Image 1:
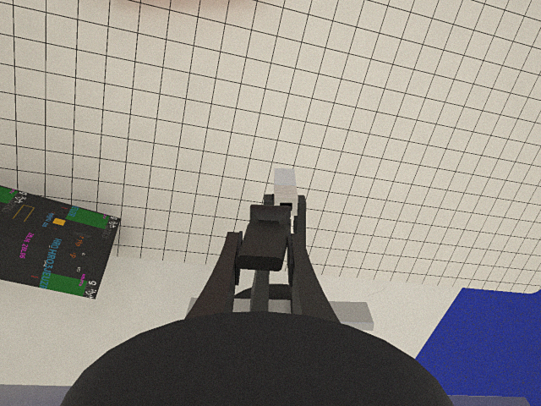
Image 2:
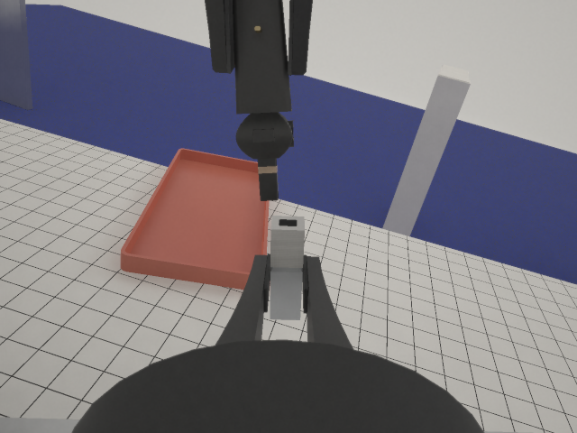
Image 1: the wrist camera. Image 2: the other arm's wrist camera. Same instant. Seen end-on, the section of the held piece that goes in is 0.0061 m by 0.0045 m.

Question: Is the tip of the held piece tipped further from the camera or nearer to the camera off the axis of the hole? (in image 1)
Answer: Further
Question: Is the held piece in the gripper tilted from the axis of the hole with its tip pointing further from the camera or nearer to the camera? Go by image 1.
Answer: Further
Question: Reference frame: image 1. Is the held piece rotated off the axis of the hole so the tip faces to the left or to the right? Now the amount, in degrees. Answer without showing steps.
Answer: 3 deg right
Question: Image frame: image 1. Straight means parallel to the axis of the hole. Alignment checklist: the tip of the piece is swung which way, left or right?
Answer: right
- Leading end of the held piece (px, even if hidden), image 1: [273, 212]
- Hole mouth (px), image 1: [286, 206]
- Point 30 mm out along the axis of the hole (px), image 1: [288, 237]
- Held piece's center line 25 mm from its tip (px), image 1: [269, 227]
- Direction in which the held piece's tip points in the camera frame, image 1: [0.07, -0.22, 0.97]
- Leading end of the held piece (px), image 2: [269, 199]
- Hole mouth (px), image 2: [288, 222]
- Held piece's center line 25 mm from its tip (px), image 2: [265, 124]
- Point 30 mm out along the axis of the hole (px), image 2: [290, 140]
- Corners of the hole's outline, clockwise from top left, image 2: [279, 219], [297, 219], [297, 226], [278, 225]
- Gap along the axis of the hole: 8.5 mm
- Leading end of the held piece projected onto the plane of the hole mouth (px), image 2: [269, 221]
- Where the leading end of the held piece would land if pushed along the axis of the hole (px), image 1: [273, 204]
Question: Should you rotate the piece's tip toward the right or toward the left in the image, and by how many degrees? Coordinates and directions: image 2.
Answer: Toward the left, 4°
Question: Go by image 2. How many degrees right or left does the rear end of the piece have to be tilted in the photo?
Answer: 4° right.
